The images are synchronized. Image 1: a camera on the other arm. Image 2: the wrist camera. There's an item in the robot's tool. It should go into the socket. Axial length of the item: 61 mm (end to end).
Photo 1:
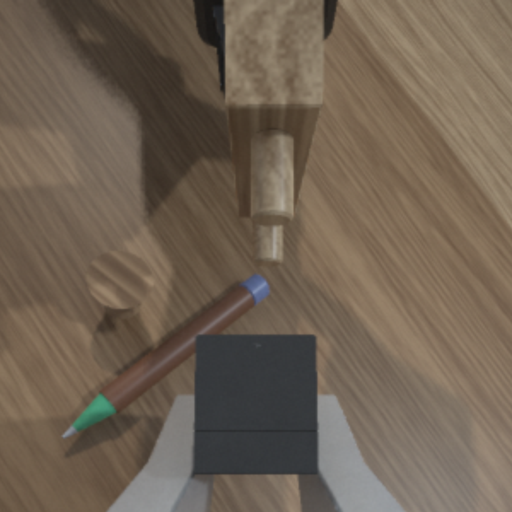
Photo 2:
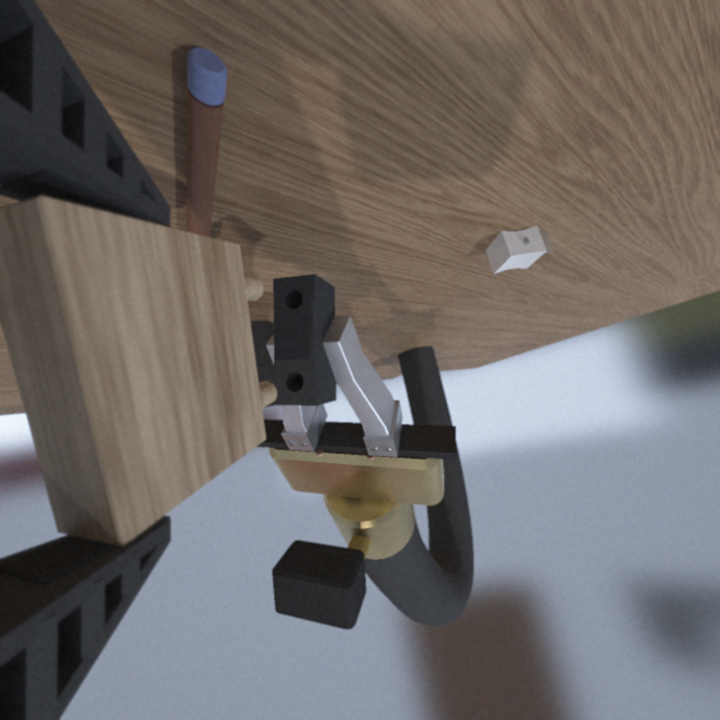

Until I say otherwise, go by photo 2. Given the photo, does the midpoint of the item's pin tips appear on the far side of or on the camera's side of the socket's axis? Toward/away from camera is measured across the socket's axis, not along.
camera's side
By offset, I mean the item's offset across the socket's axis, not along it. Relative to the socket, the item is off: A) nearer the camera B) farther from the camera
A
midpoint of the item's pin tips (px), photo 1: (269, 245)
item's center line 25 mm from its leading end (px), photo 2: (207, 353)
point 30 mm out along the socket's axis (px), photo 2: (251, 333)
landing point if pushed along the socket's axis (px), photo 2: (300, 346)
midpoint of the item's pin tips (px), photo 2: (261, 341)
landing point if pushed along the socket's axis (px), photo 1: (270, 366)
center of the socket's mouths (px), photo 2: (294, 340)
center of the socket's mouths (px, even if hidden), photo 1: (255, 369)
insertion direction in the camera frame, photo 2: [0.29, 0.02, 0.96]
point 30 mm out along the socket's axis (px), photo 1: (255, 248)
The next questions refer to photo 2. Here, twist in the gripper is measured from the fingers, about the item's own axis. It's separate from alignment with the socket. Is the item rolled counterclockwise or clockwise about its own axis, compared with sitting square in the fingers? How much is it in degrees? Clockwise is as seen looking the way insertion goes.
0°
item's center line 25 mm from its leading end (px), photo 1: (269, 135)
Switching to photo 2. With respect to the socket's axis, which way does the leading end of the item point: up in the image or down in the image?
up
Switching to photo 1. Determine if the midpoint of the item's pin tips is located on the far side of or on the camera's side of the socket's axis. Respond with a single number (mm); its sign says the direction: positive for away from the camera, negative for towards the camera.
-3
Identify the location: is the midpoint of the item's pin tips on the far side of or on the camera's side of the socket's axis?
camera's side
